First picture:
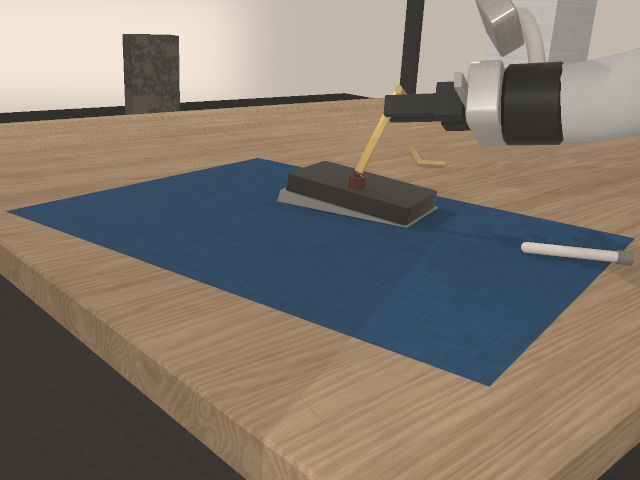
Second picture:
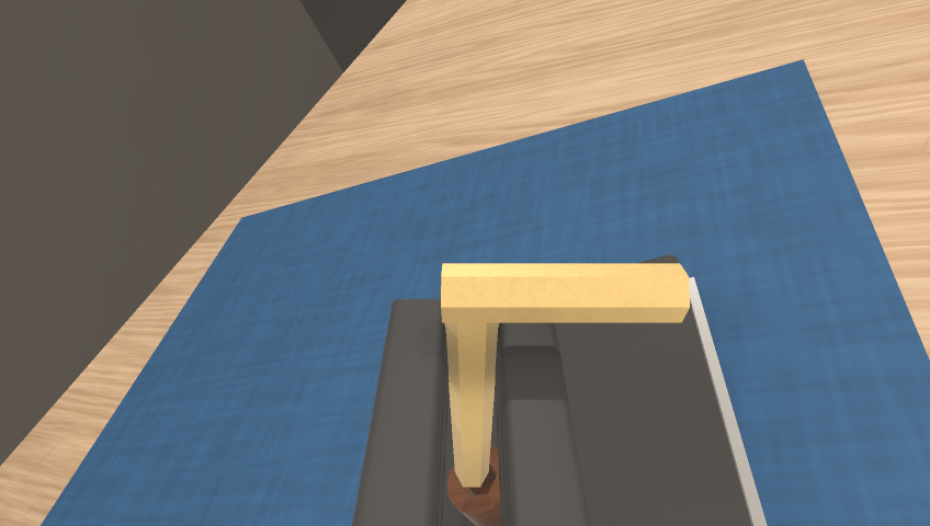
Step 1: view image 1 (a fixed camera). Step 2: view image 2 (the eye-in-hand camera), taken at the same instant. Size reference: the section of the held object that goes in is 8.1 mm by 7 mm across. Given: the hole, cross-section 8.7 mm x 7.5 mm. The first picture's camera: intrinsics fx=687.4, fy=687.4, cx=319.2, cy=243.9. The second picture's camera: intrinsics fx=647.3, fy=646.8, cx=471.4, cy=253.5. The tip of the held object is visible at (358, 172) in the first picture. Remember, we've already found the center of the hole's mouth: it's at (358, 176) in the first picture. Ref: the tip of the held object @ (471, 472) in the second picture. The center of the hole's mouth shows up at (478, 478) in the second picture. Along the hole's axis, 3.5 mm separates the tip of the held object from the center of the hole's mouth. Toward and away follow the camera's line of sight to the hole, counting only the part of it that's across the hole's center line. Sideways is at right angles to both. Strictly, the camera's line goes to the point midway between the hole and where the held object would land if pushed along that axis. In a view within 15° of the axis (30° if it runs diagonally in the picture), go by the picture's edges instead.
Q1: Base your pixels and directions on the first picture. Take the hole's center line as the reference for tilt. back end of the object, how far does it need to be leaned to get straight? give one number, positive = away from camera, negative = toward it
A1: -19.1°
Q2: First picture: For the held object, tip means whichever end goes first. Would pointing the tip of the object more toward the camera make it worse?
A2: Yes
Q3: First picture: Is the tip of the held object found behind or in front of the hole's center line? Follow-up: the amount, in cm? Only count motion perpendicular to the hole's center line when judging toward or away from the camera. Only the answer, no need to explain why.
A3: 0.0 cm
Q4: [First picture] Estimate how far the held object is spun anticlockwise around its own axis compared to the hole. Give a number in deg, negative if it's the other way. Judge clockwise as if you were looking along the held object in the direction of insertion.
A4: -0.7
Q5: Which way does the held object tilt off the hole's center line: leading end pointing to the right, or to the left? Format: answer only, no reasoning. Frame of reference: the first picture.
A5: Left
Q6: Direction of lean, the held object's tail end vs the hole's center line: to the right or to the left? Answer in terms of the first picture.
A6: Right
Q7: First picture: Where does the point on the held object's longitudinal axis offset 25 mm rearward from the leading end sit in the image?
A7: (371, 147)
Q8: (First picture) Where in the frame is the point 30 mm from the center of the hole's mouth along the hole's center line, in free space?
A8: (363, 143)
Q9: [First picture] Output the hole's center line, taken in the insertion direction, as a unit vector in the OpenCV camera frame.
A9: [-0.13, 0.92, 0.36]
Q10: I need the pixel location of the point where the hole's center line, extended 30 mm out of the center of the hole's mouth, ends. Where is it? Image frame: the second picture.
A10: (421, 420)
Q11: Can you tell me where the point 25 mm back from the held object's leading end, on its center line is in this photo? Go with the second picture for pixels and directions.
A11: (471, 436)
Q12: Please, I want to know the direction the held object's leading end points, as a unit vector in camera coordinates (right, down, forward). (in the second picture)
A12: [0.00, 0.58, 0.82]
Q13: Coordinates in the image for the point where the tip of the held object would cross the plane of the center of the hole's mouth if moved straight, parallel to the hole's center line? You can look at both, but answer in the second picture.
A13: (477, 478)
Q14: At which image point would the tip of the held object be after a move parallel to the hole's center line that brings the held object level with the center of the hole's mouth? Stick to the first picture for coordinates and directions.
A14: (357, 176)
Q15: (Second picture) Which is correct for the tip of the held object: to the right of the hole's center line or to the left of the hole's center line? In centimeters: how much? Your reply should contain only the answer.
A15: 0.0 cm
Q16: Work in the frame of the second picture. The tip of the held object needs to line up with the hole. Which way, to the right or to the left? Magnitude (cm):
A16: 0.0 cm
